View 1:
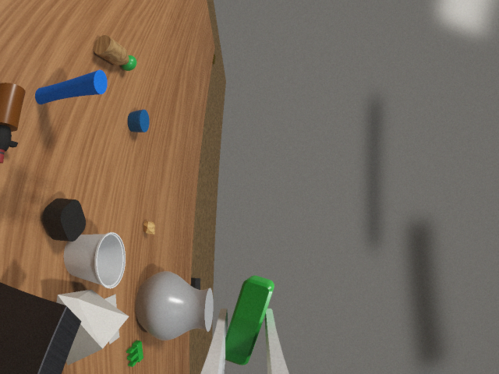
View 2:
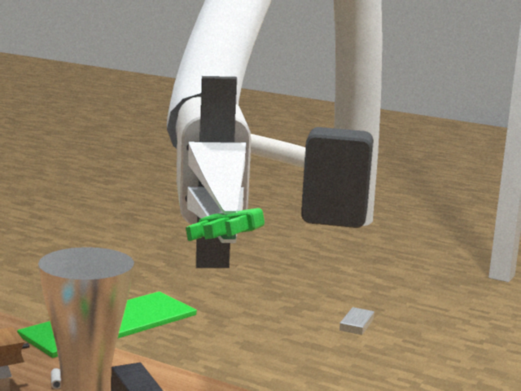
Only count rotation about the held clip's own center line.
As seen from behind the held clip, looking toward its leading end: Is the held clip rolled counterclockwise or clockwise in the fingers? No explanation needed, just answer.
clockwise
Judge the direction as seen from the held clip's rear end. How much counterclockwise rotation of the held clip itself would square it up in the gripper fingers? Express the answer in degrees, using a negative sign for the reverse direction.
17
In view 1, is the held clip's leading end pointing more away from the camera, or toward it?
away
